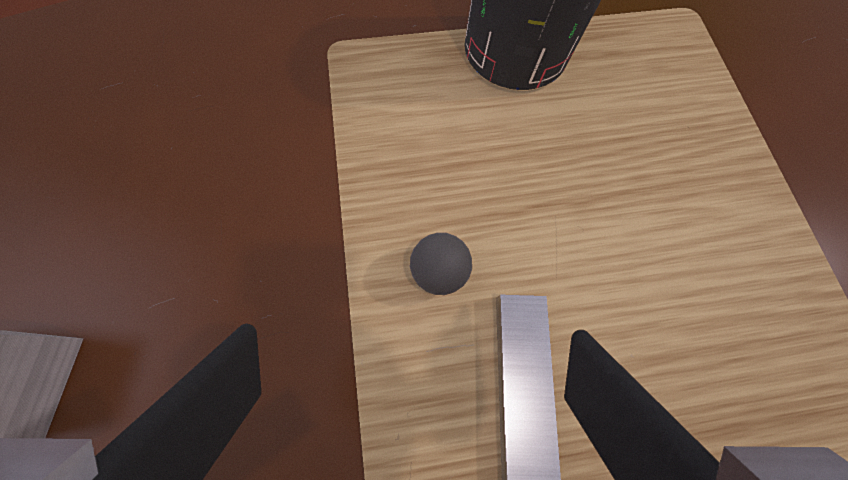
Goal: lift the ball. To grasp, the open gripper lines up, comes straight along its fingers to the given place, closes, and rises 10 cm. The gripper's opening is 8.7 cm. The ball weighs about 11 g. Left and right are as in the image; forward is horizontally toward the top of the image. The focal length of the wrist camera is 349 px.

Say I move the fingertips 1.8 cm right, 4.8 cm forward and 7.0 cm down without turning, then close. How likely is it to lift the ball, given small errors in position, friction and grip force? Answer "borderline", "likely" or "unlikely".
borderline
